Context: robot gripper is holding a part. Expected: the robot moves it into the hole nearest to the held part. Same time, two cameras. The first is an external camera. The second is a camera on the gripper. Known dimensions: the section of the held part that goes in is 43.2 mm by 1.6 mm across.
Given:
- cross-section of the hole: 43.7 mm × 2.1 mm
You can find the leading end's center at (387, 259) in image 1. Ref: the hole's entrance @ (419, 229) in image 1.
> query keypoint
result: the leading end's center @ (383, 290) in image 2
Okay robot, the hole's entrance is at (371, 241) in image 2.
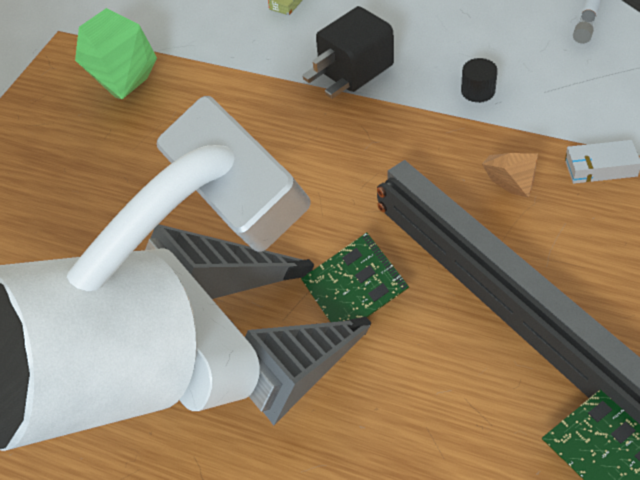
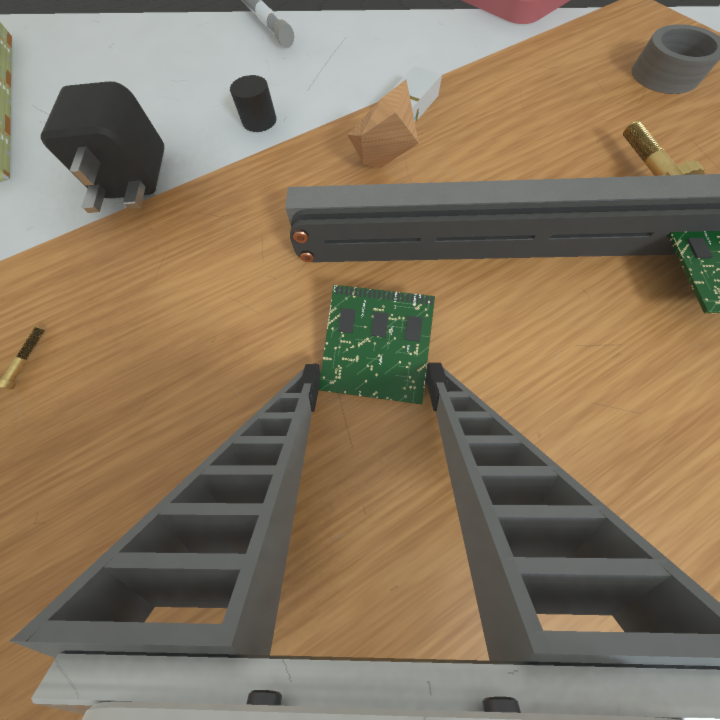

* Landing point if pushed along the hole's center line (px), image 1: (424, 234)
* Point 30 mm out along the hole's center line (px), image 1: (377, 257)
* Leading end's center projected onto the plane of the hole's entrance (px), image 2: (382, 240)
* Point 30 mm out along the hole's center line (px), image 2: (372, 297)
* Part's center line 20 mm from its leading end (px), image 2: (377, 336)
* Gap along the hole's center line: 26.7 mm
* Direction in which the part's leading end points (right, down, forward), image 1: [0.82, -0.57, 0.02]
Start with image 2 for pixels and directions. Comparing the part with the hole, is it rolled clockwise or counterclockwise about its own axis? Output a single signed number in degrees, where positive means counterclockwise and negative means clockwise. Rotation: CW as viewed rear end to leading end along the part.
0
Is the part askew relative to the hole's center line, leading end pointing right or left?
Right
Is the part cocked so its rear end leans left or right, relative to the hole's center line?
Left
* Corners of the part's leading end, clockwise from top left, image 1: (367, 232), (408, 285), (409, 287), (368, 233)
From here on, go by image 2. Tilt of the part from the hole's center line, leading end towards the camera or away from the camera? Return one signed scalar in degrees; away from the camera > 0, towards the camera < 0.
-16
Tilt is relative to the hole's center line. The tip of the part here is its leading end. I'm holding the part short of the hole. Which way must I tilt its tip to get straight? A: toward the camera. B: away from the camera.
B
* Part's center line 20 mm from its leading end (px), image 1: (357, 280)
